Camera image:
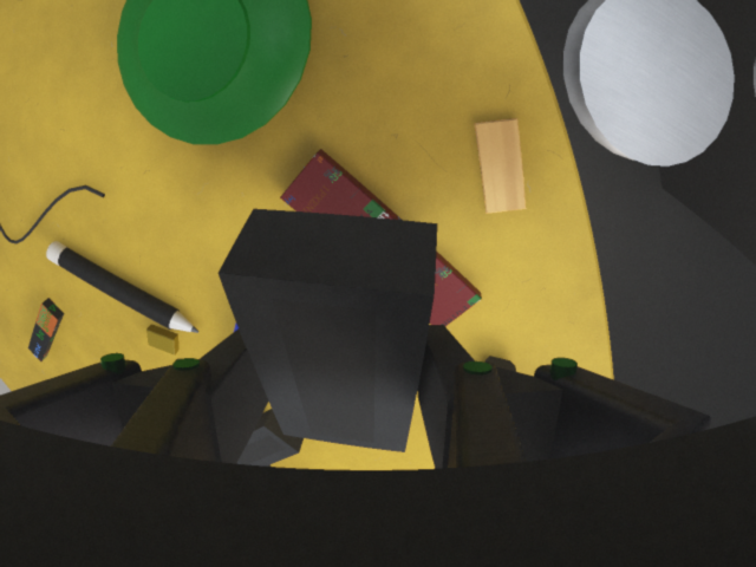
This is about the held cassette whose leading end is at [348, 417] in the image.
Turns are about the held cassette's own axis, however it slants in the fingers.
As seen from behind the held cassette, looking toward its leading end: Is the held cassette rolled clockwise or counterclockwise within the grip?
Clockwise
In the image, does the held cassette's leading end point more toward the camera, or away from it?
Away
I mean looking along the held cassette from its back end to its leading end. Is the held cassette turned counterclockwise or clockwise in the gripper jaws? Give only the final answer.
Clockwise
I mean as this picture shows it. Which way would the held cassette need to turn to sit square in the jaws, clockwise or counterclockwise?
Counterclockwise
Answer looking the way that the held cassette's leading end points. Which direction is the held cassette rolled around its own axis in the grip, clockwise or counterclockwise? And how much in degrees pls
Clockwise, 8°
